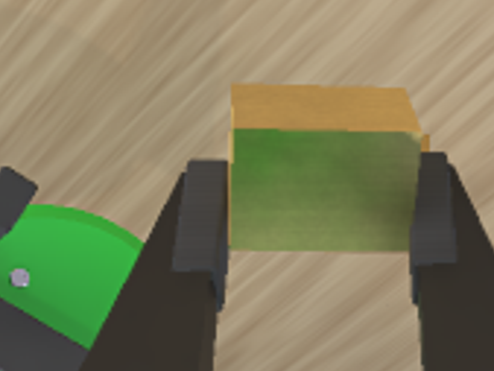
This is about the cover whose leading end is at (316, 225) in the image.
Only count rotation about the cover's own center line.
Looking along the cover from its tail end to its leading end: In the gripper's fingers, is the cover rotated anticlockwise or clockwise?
anticlockwise
